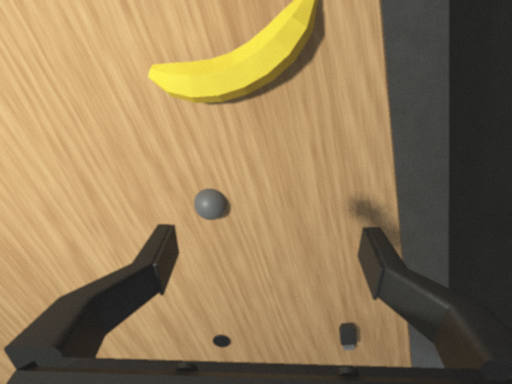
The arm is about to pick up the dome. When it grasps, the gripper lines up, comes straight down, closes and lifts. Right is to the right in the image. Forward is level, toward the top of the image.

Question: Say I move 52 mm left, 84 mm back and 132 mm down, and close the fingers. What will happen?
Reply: It slips out as the fingers close.
